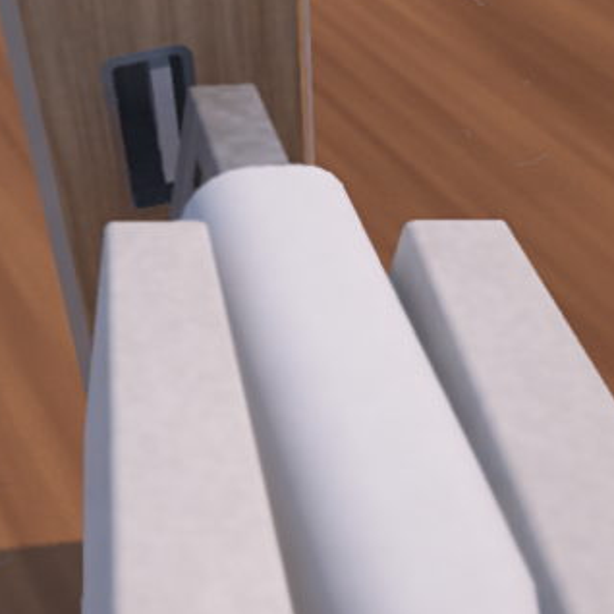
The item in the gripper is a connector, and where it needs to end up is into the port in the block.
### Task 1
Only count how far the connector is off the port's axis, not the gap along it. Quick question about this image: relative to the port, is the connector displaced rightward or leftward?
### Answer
It's displaced rightward.
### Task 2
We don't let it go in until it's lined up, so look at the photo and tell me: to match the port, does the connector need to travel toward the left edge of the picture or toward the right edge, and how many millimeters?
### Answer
Toward the left edge, 3 mm
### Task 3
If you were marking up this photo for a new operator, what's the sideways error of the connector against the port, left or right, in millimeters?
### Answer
Right, 3 mm
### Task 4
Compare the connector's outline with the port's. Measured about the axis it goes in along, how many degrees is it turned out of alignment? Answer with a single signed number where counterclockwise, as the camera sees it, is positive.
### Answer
-13 degrees
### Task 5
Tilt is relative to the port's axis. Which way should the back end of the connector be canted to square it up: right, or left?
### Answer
It should be canted left.
